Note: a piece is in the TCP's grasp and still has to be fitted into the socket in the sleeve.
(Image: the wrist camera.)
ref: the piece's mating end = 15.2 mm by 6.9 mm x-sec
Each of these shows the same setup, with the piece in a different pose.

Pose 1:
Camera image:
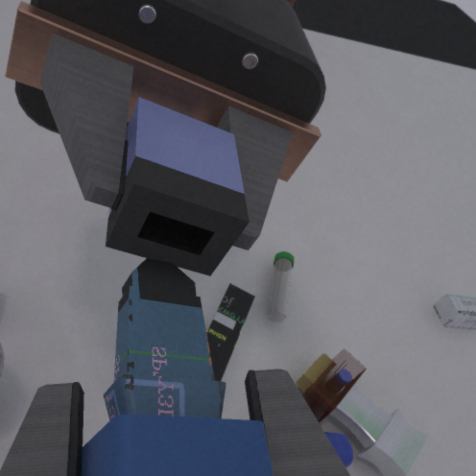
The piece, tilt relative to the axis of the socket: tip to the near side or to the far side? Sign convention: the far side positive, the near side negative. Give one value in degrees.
-10

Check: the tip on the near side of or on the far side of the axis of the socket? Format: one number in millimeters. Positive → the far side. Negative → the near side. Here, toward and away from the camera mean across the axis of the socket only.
1

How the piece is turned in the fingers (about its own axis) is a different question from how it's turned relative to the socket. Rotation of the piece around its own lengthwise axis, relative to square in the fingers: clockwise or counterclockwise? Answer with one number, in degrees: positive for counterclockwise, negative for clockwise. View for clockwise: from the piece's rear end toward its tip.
-23

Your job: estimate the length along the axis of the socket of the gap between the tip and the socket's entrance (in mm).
8 mm

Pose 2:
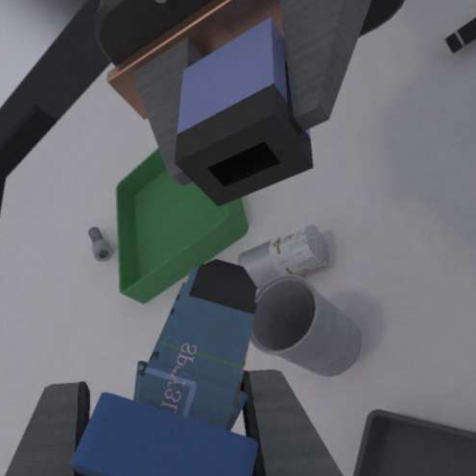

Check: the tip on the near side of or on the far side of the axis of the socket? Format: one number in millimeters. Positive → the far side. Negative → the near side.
2

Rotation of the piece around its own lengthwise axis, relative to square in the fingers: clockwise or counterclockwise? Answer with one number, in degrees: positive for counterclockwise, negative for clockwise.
-1

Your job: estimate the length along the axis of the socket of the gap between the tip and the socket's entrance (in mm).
30 mm

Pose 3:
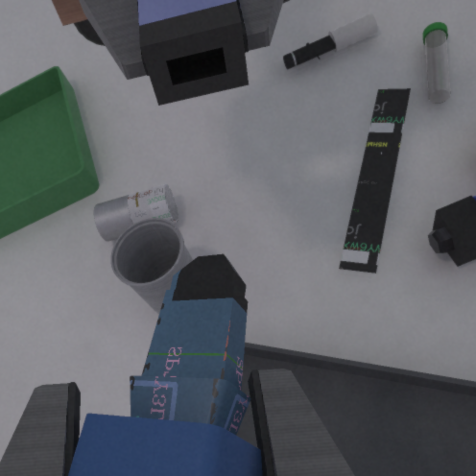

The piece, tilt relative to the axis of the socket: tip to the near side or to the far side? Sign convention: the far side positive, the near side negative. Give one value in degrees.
-4

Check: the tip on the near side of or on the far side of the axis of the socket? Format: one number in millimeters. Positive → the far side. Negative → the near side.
1

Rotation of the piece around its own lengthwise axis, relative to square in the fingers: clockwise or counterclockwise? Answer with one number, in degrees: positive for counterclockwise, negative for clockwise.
30

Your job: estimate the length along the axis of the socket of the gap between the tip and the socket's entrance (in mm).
68 mm

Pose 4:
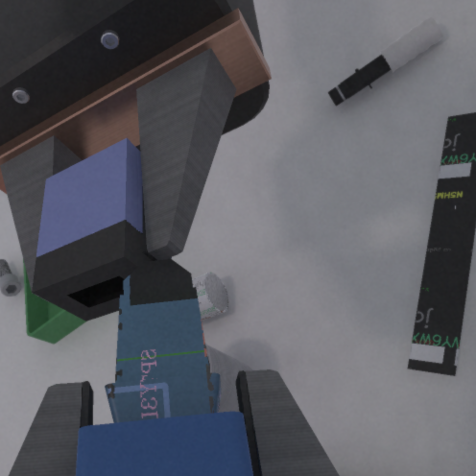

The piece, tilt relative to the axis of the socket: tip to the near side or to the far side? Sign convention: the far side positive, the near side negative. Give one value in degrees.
1

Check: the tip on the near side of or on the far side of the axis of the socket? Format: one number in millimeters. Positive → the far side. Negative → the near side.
-15

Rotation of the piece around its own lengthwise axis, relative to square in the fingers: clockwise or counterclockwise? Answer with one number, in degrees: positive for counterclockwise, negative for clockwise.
6

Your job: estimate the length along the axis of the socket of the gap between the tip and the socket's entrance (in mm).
0 mm

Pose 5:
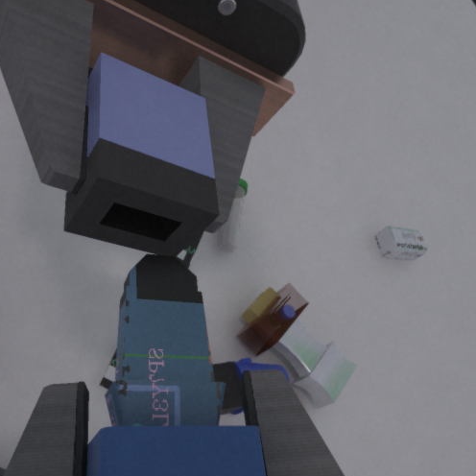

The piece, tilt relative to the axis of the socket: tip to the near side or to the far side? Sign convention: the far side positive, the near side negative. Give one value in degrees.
-3

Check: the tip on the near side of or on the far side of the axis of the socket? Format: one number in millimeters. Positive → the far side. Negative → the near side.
4

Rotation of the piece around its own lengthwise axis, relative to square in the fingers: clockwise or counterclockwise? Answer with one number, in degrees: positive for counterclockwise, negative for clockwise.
-16

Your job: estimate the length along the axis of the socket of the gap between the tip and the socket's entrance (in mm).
7 mm

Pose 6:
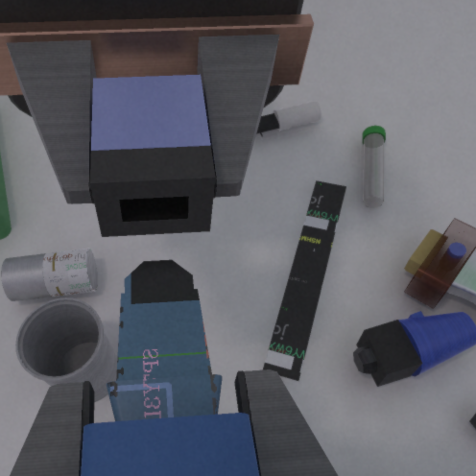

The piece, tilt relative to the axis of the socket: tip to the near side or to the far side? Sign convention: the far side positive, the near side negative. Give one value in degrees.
0

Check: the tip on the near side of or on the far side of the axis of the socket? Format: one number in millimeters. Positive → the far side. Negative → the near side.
0

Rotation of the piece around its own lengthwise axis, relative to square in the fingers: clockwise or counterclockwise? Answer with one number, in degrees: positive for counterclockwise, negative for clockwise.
0

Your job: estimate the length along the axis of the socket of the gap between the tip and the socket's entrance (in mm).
16 mm
